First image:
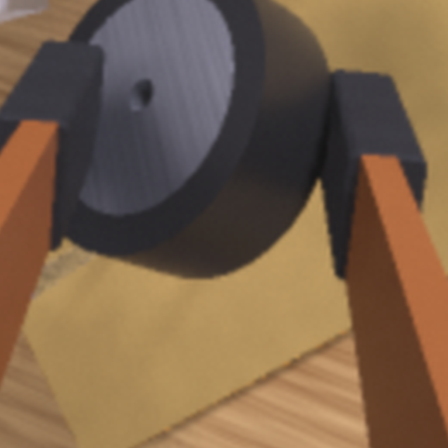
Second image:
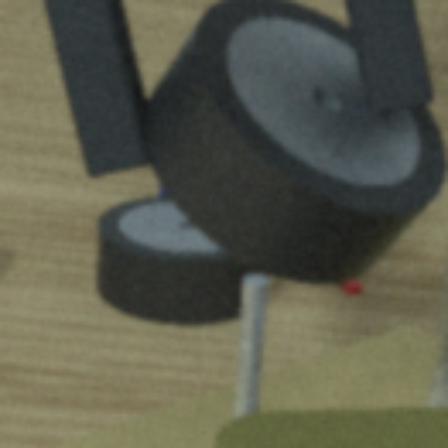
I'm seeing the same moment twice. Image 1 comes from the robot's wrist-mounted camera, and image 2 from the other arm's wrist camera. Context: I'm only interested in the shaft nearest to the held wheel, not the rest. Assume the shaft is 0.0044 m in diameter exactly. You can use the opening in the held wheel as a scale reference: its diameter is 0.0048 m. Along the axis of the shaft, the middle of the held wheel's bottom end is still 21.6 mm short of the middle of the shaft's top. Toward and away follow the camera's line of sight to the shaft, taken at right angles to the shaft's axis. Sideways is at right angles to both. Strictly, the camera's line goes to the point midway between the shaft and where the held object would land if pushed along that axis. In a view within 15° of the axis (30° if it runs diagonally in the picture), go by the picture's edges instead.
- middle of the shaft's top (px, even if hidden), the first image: x=248, y=154
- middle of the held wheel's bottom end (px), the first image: x=217, y=130
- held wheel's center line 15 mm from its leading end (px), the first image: x=155, y=101
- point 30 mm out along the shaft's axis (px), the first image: x=194, y=191
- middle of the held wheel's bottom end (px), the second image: x=267, y=176
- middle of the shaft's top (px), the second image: x=256, y=280
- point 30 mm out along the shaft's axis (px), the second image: x=269, y=111
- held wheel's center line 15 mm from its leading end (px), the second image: x=315, y=113
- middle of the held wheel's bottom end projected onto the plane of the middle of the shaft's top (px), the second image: x=257, y=299
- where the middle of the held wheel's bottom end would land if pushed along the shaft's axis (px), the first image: x=252, y=111
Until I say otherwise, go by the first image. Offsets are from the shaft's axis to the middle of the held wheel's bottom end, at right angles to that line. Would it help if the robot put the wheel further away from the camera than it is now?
Yes
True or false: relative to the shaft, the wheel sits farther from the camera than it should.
False
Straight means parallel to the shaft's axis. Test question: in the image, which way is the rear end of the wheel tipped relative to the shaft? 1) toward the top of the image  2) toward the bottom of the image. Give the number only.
1
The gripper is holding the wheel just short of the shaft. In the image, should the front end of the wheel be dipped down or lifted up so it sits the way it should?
up
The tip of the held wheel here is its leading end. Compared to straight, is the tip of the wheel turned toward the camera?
Yes
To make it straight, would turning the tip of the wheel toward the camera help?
No
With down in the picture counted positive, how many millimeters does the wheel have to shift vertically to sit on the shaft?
6.1 mm
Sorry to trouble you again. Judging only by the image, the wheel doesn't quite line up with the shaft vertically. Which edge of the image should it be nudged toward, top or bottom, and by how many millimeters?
Bottom, 6.1 mm
